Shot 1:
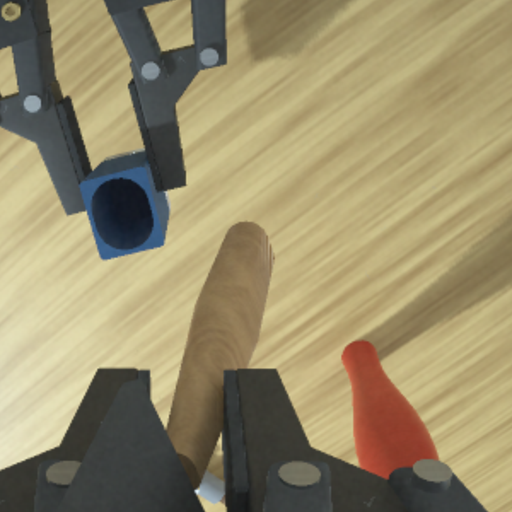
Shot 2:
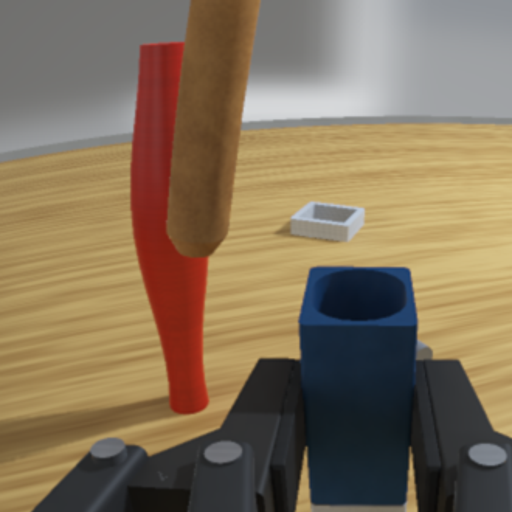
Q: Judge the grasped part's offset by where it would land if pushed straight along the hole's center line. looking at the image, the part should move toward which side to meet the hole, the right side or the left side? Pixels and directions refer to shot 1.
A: the left side
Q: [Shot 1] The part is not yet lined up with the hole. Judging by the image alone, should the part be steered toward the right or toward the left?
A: Toward the left
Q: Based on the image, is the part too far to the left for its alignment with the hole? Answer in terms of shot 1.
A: No
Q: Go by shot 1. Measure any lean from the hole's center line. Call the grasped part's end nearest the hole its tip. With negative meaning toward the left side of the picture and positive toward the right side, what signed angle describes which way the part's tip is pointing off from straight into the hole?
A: +10°
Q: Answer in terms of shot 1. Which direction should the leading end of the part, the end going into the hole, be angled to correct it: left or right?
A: left
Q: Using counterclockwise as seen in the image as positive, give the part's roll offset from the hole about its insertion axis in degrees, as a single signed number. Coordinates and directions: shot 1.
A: 8
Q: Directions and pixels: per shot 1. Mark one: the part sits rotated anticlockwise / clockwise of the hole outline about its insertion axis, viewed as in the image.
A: anticlockwise
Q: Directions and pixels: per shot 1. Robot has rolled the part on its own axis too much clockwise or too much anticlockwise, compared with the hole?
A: anticlockwise
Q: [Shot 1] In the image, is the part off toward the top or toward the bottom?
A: Bottom
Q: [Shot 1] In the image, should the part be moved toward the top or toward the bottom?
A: Top
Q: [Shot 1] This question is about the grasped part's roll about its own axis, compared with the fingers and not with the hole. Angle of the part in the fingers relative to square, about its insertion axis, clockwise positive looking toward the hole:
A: -22°
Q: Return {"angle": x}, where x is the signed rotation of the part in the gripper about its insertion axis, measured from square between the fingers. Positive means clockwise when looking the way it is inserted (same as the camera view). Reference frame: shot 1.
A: {"angle": -22}
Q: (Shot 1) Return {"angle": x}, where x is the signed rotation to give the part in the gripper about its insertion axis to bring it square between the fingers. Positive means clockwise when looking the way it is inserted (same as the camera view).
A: {"angle": 22}
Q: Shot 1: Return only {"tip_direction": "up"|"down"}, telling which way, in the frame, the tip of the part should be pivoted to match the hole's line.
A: {"tip_direction": "down"}
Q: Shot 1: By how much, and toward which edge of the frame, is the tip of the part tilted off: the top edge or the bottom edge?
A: 3° toward the top edge
